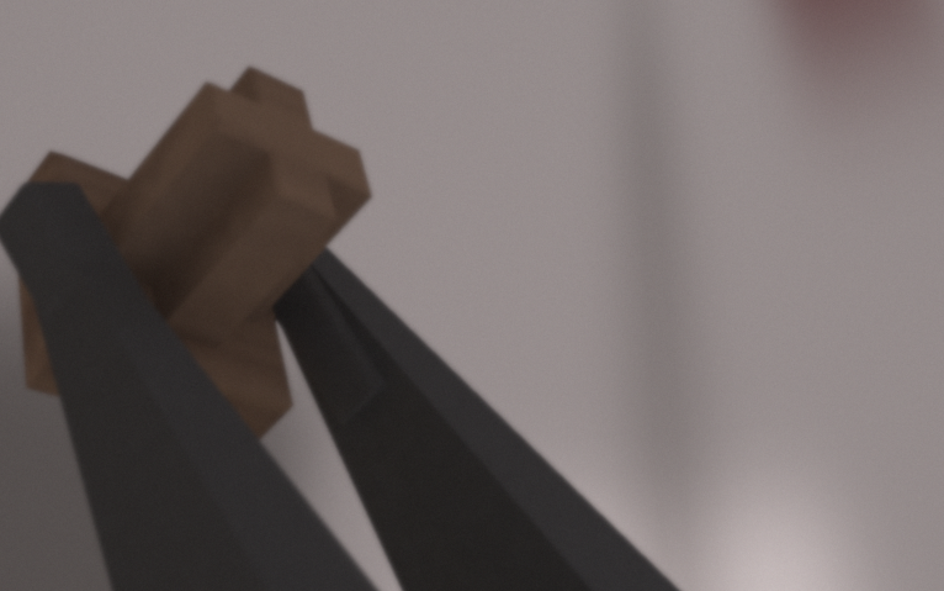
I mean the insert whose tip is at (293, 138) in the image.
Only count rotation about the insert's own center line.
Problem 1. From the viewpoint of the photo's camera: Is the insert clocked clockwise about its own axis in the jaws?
yes
